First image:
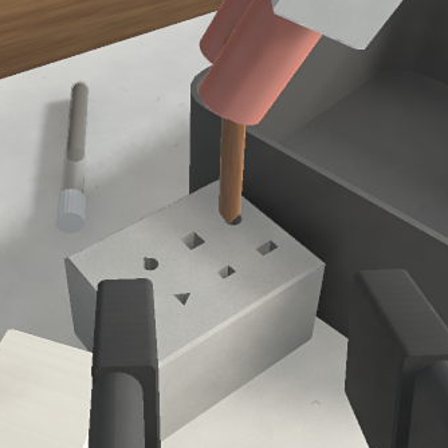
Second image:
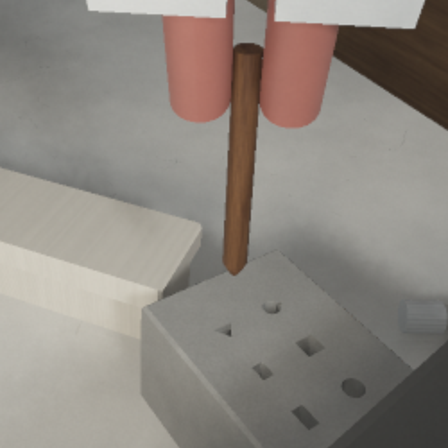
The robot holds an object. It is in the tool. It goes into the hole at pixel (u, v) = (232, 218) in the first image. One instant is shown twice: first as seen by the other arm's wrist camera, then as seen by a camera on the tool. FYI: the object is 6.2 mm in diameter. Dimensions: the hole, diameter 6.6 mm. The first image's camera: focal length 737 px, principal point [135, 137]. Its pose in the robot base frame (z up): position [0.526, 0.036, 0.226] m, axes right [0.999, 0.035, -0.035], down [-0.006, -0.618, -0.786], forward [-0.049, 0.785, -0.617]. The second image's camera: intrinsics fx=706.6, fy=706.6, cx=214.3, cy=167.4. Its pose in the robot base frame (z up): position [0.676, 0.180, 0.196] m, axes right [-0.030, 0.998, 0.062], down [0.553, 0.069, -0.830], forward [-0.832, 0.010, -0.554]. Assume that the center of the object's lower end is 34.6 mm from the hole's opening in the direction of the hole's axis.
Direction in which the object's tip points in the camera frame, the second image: [-0.03, 0.84, 0.54]
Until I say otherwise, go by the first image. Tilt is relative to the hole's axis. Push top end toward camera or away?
away
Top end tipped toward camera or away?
toward
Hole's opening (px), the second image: [353, 387]
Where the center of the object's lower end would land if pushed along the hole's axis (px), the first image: [224, 297]
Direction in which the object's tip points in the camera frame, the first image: [0.05, 0.77, 0.64]
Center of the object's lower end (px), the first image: [229, 219]
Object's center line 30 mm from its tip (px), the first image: [232, 139]
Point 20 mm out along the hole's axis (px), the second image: [366, 337]
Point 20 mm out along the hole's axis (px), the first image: [235, 176]
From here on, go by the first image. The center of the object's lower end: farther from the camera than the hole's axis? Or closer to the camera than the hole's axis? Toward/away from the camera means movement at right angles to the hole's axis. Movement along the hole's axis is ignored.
Closer
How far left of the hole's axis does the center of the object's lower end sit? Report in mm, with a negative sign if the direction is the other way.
1.1
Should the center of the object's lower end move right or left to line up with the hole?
Right
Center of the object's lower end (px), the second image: [234, 272]
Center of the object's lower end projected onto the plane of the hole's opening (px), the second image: [224, 364]
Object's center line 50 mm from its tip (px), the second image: [245, 95]
